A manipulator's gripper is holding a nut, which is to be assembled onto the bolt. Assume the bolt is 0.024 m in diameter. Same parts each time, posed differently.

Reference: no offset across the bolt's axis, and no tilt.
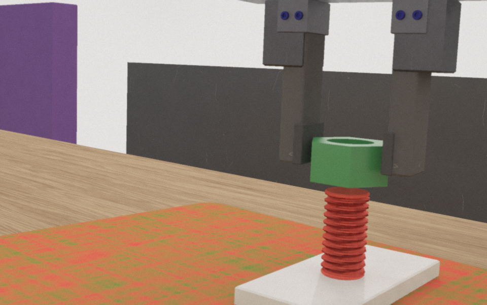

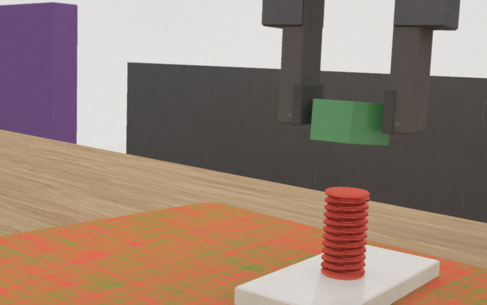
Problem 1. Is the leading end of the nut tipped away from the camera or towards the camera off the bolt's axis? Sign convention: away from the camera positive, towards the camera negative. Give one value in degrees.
-3.6
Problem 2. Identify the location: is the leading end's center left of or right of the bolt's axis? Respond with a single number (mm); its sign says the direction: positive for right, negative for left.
-1.0
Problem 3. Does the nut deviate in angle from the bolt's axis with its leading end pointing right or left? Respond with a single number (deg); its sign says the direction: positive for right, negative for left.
-1.4
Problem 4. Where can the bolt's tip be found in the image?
(347, 190)

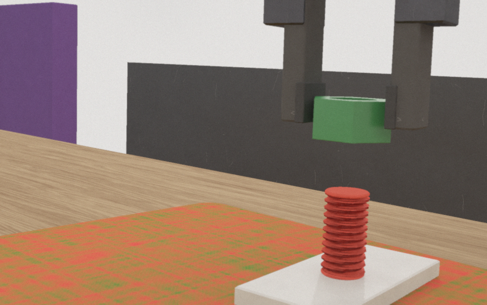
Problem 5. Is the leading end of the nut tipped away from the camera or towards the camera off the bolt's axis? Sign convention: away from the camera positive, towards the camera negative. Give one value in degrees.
0.1
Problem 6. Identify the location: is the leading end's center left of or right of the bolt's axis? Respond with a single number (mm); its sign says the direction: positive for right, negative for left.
0.0
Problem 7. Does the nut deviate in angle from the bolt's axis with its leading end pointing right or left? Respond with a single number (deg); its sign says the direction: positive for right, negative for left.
0.0
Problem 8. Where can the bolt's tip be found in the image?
(347, 190)

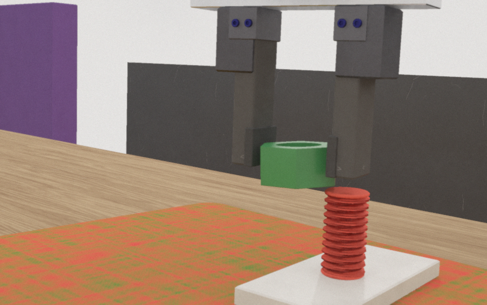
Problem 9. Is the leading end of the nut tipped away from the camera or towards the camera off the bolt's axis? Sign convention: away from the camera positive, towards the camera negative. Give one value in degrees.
-1.2
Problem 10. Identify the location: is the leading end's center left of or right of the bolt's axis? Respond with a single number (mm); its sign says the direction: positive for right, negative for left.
-25.6
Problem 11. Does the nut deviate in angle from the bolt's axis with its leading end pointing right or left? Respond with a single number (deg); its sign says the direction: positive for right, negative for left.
3.0
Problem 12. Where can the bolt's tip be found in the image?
(347, 190)

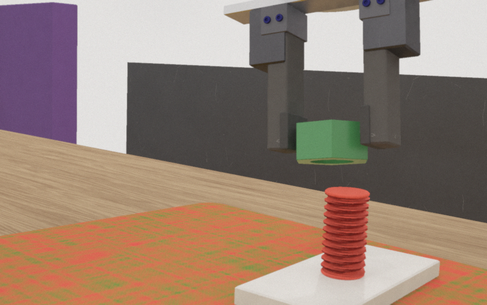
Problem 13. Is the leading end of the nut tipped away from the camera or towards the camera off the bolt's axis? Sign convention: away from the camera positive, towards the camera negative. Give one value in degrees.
-13.2
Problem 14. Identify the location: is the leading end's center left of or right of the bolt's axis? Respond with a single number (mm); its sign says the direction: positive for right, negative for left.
-9.2
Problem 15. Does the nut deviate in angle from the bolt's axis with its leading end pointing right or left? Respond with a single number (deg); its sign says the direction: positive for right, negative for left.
3.7
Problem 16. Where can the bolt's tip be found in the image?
(347, 190)

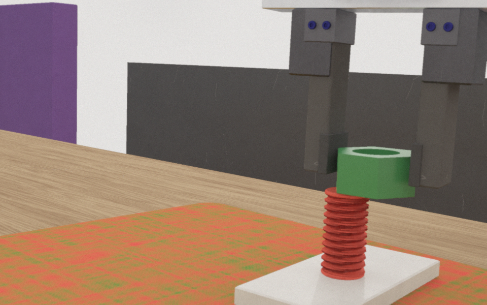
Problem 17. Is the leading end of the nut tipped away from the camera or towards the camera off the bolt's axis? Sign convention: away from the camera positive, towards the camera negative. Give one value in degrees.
0.4
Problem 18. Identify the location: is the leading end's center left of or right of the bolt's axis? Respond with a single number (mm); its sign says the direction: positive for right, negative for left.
13.6
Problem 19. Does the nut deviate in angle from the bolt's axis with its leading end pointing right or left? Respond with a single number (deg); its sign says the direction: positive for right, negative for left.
1.0
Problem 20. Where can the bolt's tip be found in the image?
(347, 190)
